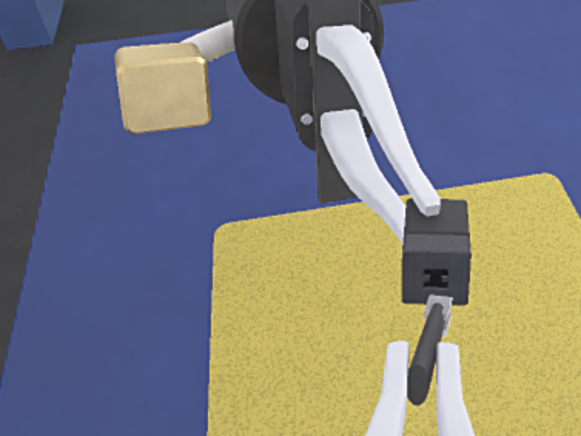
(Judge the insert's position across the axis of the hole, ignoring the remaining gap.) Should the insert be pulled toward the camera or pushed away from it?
pulled
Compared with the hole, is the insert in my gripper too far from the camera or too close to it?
It's too far from the camera.
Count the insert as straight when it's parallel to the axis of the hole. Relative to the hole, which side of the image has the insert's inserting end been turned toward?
Right
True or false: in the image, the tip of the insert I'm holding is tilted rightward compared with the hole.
True
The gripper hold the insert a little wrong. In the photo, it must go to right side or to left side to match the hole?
Left side
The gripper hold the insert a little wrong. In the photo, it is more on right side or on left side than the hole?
Right side
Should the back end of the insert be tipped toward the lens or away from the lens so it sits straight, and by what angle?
Away from the lens, 16°
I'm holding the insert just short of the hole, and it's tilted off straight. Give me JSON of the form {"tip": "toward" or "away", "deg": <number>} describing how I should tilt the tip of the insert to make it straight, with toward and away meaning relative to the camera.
{"tip": "toward", "deg": 16}
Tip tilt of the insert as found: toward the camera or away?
As found, the tip is tilted 16° away from the camera.
